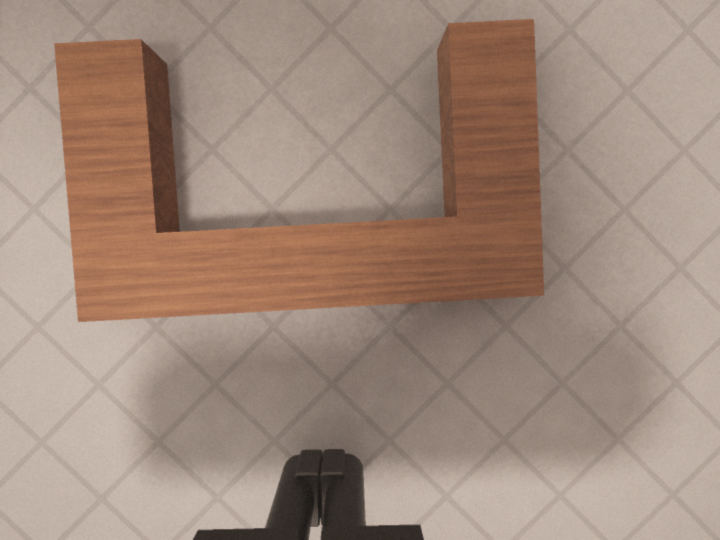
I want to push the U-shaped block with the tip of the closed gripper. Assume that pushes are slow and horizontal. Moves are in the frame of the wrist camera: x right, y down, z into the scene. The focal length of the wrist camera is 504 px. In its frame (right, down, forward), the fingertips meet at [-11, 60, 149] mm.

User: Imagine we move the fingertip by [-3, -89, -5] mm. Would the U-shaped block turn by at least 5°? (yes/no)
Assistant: no
